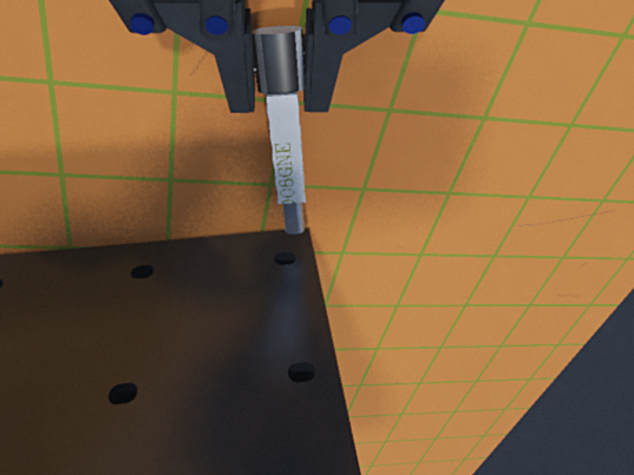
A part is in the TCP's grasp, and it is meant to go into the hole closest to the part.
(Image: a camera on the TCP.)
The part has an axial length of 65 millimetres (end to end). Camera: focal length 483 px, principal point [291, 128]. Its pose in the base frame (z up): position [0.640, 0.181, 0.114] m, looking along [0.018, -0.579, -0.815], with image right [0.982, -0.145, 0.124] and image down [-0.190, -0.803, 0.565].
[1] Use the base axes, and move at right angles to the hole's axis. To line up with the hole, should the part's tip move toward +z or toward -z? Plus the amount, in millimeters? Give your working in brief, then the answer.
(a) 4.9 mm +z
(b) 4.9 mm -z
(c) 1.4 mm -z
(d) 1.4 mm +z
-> Move to the right ≈ -2.9 mm, along [0.98, -0.15, 0.13]
Move further from the camera ≈ -5.3 mm, along [0.12, -0.02, -0.99]
z: -2.9 × 0.13 + -5.3 × -0.99 = 4.9 mm
Answer: a
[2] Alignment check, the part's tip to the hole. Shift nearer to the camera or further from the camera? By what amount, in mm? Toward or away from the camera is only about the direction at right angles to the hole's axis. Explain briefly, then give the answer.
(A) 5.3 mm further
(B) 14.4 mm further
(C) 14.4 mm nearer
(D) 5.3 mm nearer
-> Tip at [294, 229], hole at [285, 258]
Gap along the axis ≈ 7.3 mm
Pushed straight in, it lands at [294, 245]
Its miss has a component of 13.0 px further from the camera
Scale that way ≈ 2.47 px/mm
Offset = 13.0 / 2.47 = 5.3 mm
Answer: D
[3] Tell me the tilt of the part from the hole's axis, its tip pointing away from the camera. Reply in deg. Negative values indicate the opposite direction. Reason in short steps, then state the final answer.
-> If it were straight, the part would be seen about 43° from end-on
It's seen about 46° from end-on
Its tail end leans 46 - 43 = 3° further from the camera, so its tip points nearer to the camera
Answer: -3
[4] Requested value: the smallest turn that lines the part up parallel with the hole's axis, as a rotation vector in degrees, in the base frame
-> [3, 0, -4]
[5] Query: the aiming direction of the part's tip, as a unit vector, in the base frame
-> [-0.08, -1.00, 0.05]
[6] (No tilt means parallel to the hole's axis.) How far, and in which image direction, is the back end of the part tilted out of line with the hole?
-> 4° to the left
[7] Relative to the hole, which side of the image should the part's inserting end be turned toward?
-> Left
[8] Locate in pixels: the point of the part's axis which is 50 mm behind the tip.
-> [281, 86]
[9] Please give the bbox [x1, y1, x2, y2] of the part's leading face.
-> [285, 224, 304, 234]
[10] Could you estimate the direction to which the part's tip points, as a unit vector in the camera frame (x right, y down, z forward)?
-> [0.07, 0.84, 0.53]
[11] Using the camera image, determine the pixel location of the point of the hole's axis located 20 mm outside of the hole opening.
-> [284, 211]
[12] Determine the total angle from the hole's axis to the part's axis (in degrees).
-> 5 degrees
